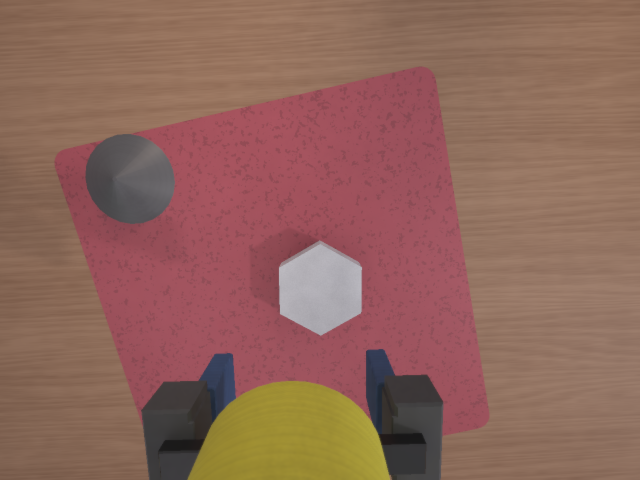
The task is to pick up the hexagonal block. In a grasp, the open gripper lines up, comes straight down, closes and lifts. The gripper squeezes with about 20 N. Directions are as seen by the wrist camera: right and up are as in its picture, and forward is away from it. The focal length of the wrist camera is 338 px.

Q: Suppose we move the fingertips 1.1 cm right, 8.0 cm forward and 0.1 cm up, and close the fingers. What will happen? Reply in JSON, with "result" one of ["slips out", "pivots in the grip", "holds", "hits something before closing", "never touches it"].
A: {"result": "slips out"}

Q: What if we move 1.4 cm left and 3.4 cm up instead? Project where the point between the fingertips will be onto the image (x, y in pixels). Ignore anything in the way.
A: [270, 305]

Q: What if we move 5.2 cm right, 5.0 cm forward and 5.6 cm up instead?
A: [386, 256]
